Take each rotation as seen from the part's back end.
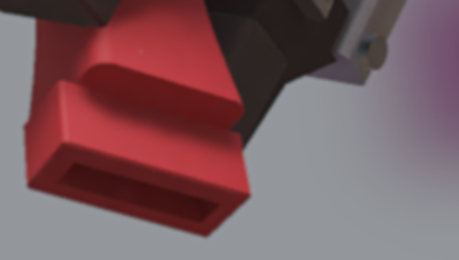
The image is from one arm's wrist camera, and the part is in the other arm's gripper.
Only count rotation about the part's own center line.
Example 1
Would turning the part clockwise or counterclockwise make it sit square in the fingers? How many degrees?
31° counterclockwise
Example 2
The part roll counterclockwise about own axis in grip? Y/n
no
